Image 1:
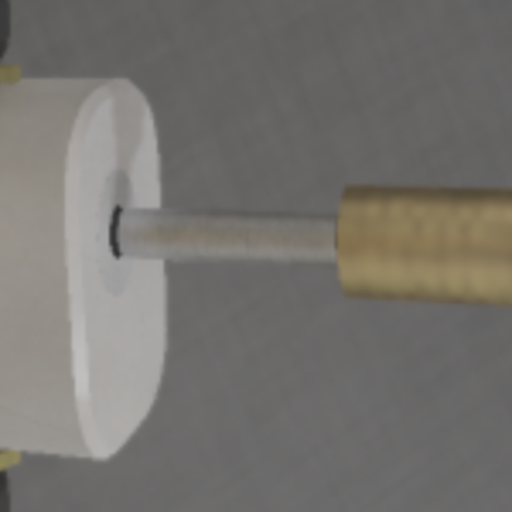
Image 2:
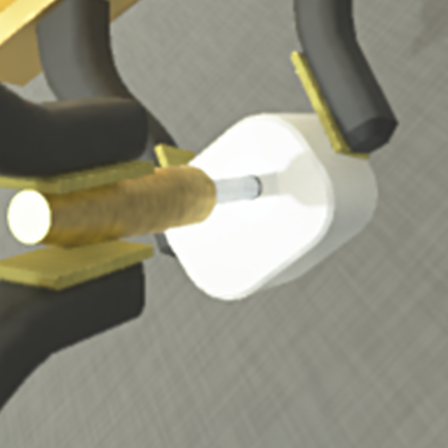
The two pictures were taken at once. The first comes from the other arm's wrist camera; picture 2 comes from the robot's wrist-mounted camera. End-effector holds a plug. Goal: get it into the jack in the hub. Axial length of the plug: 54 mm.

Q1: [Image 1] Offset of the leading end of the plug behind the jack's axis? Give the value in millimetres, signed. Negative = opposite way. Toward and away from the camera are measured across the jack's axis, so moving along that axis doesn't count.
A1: 0.0
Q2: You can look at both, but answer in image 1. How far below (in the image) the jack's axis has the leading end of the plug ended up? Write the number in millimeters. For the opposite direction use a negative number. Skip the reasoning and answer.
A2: 0.0
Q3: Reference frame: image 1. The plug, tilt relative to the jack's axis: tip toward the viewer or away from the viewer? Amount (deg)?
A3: Away, 1 deg
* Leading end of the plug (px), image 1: (119, 232)
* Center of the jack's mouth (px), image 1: (117, 232)
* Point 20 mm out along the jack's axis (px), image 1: (373, 242)
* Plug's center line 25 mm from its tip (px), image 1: (445, 244)
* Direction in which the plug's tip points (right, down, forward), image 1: [-0.92, 0.03, 0.39]
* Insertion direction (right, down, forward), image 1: [-0.92, 0.02, 0.38]
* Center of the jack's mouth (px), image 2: (249, 187)
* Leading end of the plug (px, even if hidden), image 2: (249, 187)
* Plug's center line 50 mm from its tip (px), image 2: (49, 214)
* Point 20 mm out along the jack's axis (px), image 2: (184, 197)
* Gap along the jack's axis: 0.2 mm
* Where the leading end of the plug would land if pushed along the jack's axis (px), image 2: (249, 187)
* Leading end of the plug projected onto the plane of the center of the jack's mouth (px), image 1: (117, 232)
